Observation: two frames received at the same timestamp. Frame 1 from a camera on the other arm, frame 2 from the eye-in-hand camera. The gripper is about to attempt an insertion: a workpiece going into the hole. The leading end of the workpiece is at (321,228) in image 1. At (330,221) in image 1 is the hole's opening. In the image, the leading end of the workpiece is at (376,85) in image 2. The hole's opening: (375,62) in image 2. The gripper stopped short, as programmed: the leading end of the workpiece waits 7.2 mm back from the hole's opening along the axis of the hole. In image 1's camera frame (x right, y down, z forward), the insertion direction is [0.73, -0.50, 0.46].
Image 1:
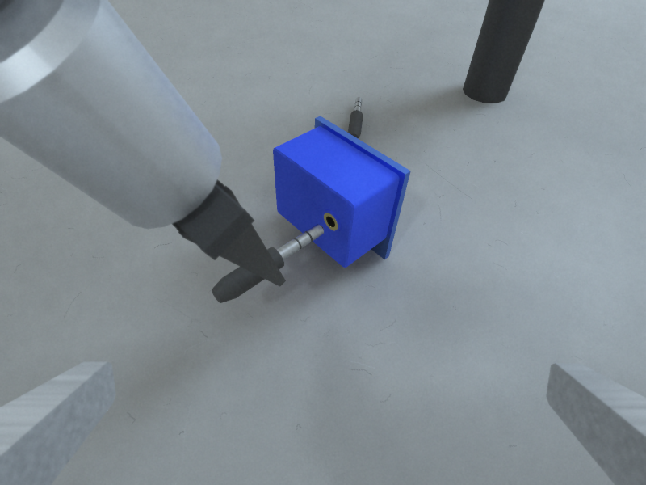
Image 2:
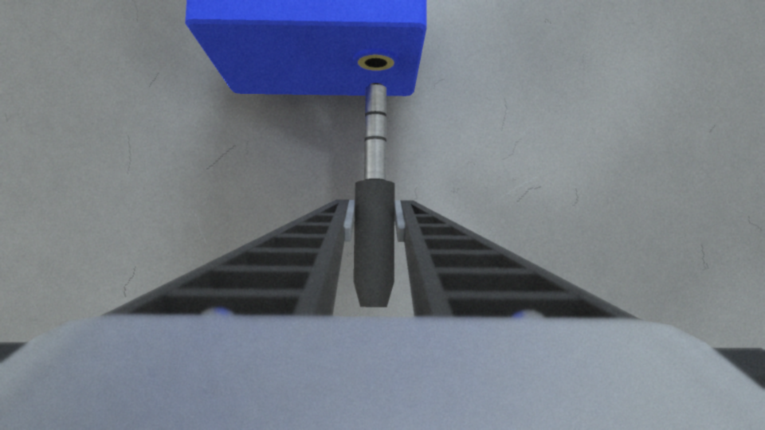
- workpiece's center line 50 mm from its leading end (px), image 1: (243,278)
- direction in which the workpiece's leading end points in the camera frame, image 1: [0.73, -0.50, 0.46]
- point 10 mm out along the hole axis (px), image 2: (375,94)
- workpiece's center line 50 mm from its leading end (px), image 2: (374,252)
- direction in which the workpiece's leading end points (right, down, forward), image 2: [0.01, -0.99, 0.15]
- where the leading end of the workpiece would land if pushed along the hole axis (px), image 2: (376,63)
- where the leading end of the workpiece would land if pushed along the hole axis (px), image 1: (330,222)
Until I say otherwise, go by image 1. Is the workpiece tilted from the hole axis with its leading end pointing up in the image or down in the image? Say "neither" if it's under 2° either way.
neither
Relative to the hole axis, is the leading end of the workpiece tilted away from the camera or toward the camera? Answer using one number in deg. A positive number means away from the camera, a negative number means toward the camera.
0
